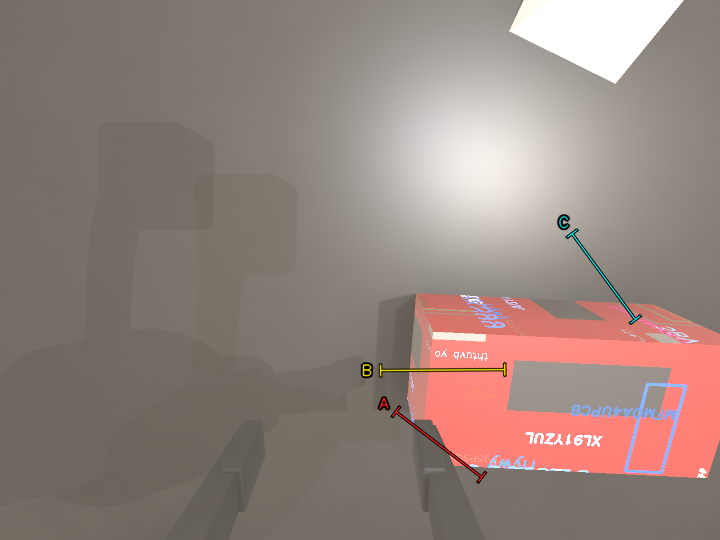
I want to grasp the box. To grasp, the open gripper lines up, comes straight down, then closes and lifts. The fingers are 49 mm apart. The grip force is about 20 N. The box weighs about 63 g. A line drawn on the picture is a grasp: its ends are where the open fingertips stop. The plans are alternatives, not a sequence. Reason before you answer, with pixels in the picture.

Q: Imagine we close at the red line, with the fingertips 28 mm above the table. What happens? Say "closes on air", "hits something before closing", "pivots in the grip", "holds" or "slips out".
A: Open fingertips: (395, 411) and (481, 477)
Way in: clear.
The fingers overlap it by 16 mm from their tips.
They meet a corner or a slope.
That's too steep for friction to hold.
Answer: slips out

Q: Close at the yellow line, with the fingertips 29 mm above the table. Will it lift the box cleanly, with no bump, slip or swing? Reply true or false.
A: Open fingertips: (380, 370) and (504, 369)
Way in: a finger hits the box at (536, 373).
Answer: false
